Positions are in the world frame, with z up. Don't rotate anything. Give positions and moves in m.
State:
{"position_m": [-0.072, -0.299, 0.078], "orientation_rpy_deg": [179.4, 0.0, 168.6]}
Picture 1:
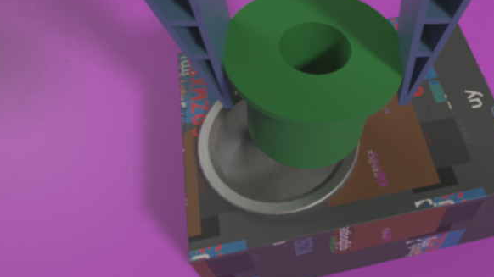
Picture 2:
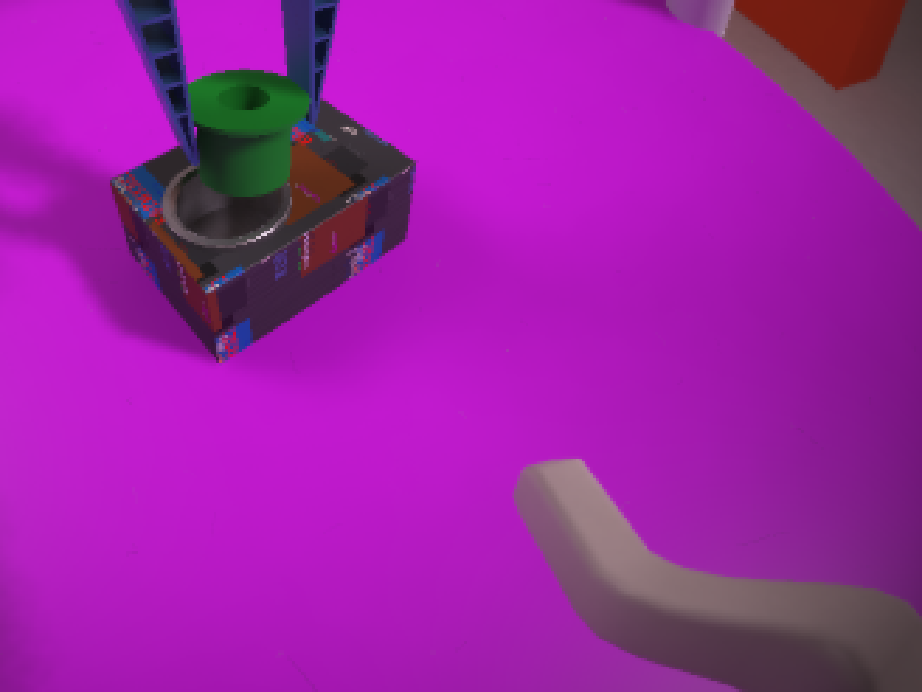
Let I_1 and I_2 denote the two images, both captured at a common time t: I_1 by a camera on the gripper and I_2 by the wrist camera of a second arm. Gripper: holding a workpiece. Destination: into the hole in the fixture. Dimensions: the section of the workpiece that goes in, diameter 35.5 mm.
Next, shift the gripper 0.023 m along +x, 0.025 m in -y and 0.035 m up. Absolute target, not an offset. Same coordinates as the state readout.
[-0.049, -0.324, 0.113]
